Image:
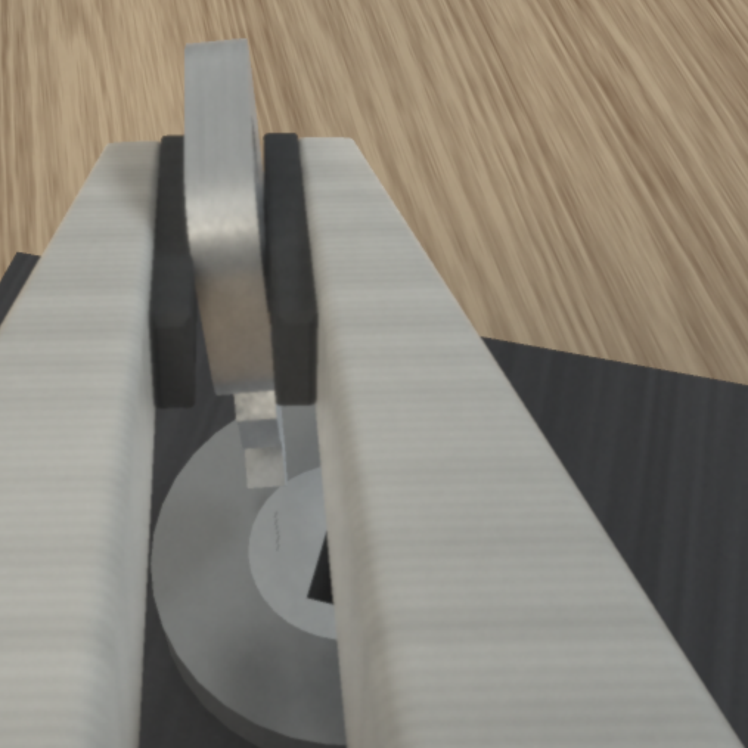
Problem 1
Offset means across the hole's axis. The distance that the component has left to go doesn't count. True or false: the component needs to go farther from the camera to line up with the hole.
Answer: False

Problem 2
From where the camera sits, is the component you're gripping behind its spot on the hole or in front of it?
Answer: Behind

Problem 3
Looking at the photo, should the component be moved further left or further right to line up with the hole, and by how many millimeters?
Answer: Further right, 5.2 mm

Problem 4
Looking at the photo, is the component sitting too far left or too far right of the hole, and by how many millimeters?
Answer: Too far left, 5.2 mm

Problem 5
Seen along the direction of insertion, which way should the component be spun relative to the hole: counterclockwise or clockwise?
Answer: It should be spun clockwise.
